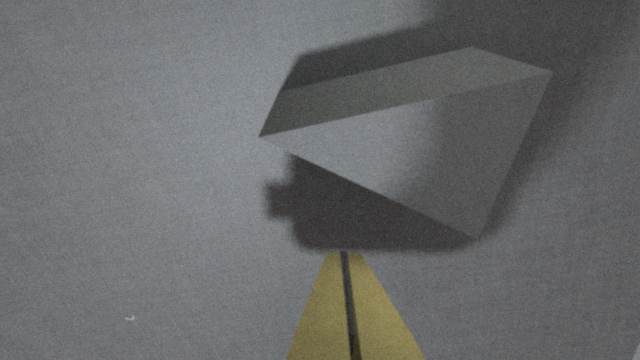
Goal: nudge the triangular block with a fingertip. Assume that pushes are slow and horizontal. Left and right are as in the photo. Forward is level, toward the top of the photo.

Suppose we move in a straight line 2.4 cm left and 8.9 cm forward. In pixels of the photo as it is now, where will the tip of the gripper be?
[262, 16]

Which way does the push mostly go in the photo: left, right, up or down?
up

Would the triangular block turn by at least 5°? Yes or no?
Yes

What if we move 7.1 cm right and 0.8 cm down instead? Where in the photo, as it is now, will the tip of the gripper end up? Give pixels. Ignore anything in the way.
[509, 251]
